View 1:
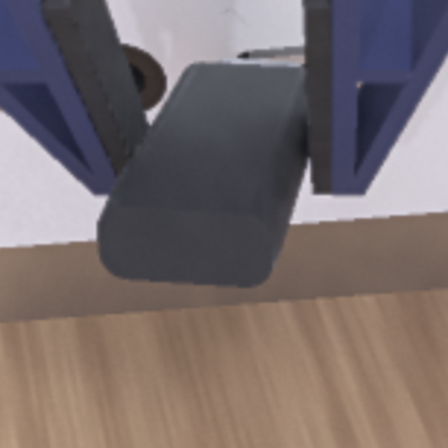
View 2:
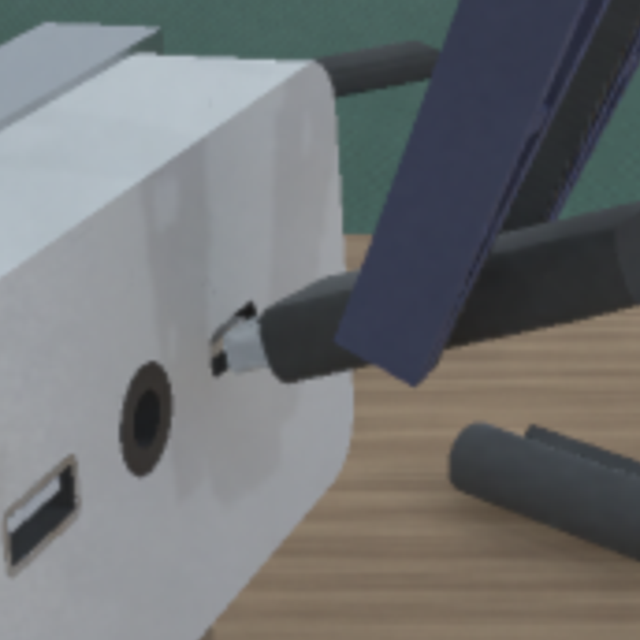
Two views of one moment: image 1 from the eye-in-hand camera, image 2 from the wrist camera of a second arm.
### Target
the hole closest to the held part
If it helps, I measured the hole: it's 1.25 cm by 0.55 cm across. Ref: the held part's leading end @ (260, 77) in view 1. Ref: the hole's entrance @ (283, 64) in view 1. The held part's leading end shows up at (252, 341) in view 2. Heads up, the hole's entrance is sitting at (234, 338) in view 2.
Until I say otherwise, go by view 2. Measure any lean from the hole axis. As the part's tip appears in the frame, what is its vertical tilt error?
Tip tilted down
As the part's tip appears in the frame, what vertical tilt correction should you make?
Tip tilted up
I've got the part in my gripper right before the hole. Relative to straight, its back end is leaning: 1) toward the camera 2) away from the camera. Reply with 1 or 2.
1
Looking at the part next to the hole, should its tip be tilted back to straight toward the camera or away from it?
Its tip should be tilted back toward the camera.
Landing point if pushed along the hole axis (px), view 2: (222, 338)
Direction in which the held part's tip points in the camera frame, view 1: [0.10, -0.57, 0.82]
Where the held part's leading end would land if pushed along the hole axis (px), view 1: (261, 59)
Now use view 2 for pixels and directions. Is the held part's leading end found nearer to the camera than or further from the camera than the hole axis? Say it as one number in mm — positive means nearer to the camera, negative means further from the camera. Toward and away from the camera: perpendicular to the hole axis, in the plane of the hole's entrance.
+3
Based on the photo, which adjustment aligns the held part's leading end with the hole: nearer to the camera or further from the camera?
Further
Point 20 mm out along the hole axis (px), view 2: (403, 356)
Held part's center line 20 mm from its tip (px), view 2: (407, 306)
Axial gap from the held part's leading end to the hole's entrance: 4 mm
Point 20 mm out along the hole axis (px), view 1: (280, 167)
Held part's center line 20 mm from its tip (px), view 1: (234, 135)
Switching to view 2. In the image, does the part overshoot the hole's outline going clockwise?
Yes.
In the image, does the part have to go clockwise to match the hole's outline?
No.
